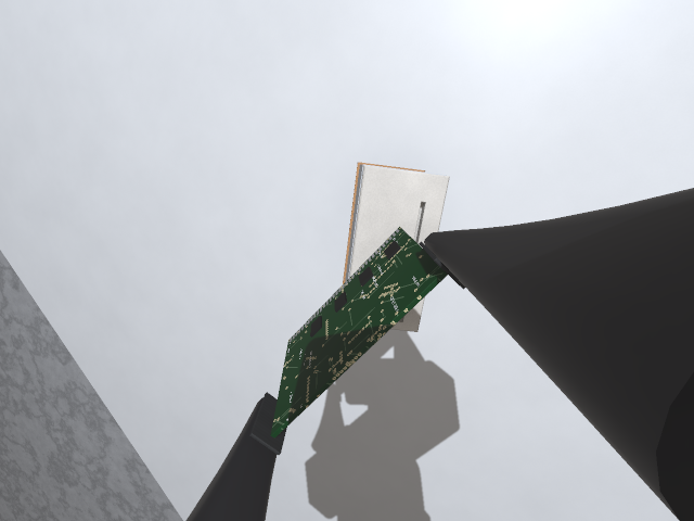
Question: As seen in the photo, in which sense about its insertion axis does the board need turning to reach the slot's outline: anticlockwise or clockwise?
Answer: anticlockwise
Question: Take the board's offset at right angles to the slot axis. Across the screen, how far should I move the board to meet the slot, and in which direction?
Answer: 34.7 mm to the right
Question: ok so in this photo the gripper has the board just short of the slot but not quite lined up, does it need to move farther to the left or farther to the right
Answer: farther to the right
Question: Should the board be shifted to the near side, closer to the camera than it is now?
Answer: No
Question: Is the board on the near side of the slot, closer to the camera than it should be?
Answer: Yes
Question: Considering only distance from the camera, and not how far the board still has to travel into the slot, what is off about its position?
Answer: It is too close to the camera
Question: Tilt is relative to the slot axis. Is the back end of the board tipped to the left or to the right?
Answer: right
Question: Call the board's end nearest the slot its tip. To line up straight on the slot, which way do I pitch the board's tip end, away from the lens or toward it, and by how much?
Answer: Away from the lens, 4°
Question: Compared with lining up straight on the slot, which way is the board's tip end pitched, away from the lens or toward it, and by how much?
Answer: Toward the lens, 4°
